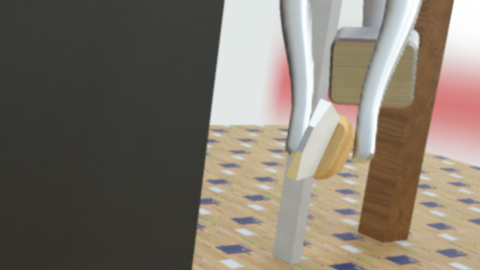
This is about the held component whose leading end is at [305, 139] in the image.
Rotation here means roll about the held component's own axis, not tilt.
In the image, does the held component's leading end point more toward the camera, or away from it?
toward
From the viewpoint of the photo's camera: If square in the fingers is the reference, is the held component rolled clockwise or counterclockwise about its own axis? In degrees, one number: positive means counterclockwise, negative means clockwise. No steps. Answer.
-19
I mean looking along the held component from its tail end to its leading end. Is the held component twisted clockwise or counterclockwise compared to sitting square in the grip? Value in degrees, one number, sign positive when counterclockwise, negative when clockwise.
19
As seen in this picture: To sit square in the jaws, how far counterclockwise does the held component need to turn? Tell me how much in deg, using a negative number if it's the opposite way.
19
